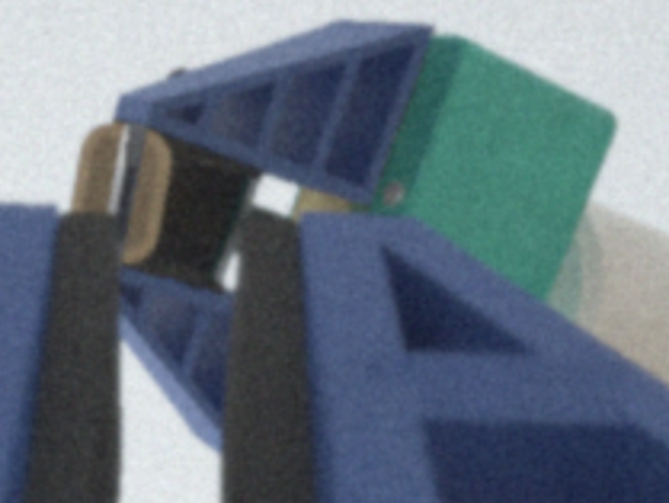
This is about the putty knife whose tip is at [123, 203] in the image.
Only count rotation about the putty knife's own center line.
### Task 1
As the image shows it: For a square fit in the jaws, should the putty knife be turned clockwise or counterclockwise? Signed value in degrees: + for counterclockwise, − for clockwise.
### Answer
-7

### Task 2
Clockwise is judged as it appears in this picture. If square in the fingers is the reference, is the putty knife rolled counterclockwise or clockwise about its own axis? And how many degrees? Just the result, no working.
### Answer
7° counterclockwise
